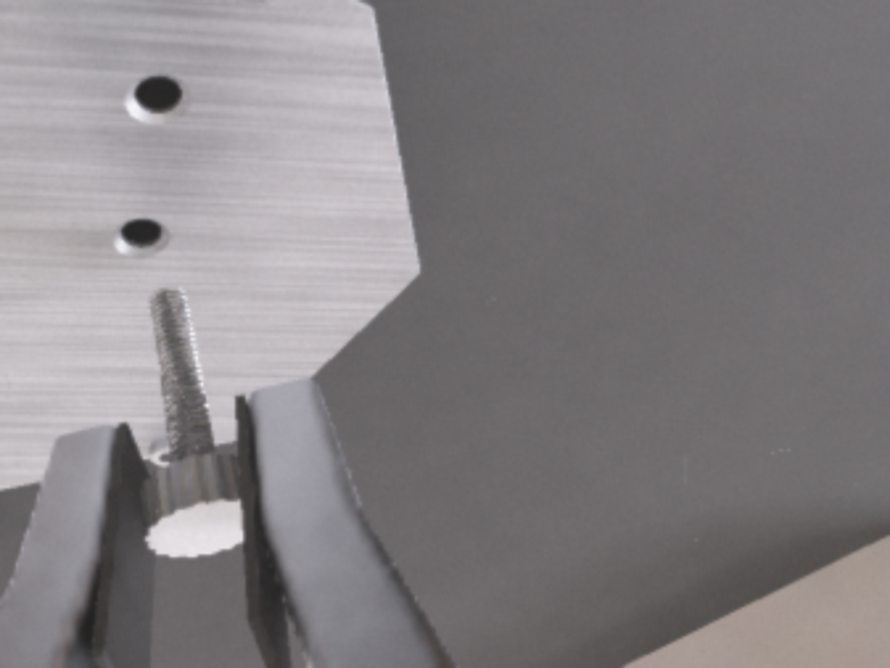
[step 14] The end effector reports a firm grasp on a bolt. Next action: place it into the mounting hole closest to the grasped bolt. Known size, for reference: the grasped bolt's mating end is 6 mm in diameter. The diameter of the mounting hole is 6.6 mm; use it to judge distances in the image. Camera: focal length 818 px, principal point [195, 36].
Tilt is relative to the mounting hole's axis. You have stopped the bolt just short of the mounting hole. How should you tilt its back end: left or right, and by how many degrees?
Left, 6°

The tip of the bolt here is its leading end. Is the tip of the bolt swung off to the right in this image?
No.

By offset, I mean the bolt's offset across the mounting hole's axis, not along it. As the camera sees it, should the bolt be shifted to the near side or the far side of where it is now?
the near side

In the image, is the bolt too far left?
No

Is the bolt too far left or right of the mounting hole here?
right

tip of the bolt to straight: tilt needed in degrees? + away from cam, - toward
+2°
